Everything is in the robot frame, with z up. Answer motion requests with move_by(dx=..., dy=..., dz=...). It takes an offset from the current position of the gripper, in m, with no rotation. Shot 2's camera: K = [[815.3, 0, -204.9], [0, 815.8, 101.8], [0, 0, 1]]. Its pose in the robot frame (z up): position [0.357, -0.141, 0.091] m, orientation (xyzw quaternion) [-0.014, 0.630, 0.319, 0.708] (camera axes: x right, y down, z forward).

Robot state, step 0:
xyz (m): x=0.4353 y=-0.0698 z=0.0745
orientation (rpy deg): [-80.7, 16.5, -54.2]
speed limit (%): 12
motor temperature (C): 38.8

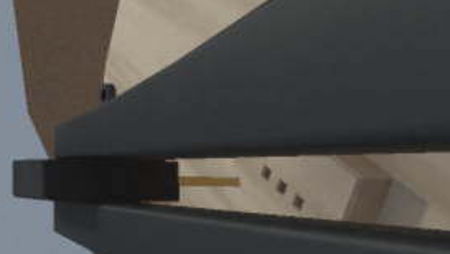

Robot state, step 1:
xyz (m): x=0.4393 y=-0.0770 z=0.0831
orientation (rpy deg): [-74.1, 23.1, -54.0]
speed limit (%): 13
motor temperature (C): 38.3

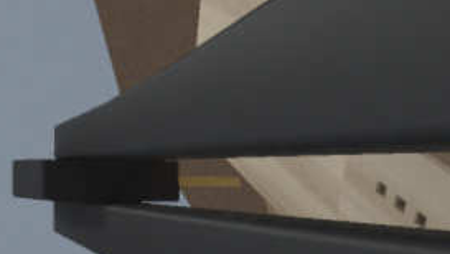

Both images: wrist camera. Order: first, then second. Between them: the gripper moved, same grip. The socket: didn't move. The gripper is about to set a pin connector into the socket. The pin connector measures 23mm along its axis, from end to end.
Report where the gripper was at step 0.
x=0.4353 y=-0.0698 z=0.0745

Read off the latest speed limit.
13%

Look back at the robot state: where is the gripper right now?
x=0.4393 y=-0.0770 z=0.0831
